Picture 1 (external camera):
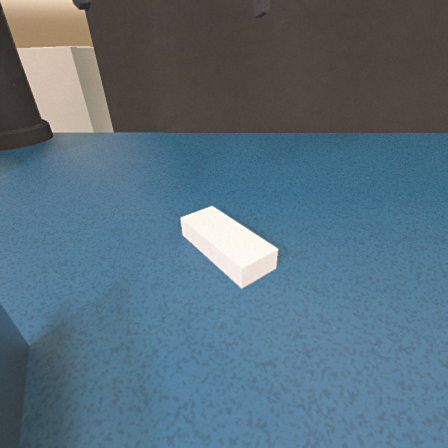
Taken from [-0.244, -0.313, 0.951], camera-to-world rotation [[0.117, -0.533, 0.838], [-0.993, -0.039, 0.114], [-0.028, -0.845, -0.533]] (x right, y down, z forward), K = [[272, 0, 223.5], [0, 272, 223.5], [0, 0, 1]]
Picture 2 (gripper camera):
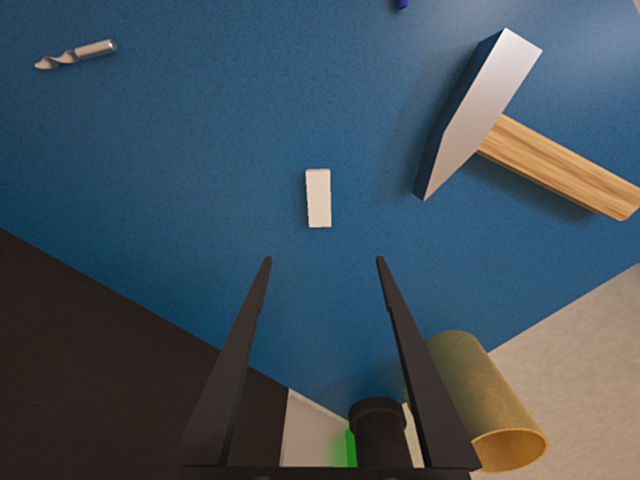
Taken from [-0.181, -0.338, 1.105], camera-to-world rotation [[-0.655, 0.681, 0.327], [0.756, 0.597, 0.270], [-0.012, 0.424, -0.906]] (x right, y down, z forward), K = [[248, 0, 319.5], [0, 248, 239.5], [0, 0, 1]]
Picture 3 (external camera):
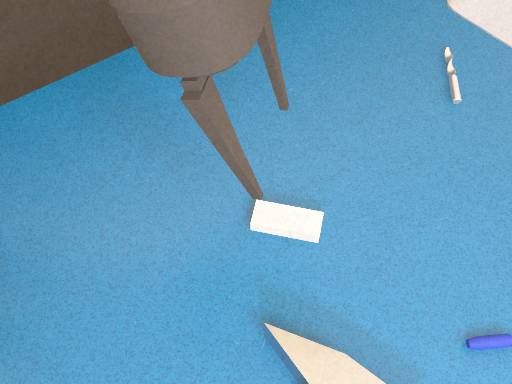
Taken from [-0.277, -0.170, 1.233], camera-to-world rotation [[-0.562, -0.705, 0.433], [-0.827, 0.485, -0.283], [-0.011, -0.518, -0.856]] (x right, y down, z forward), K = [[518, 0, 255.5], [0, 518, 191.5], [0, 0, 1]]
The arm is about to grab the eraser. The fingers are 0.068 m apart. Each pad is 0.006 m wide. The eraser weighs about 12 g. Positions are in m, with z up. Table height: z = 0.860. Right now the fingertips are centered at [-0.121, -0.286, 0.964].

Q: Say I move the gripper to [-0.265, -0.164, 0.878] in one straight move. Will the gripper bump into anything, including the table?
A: Yes

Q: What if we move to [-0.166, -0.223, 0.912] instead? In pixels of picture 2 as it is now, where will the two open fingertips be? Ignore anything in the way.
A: [373, 236] and [453, 236]

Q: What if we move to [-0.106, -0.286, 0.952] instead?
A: [262, 264] and [357, 263]

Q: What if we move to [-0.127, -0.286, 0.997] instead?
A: [266, 282] and [396, 282]

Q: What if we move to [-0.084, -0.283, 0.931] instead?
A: [255, 271] and [337, 270]
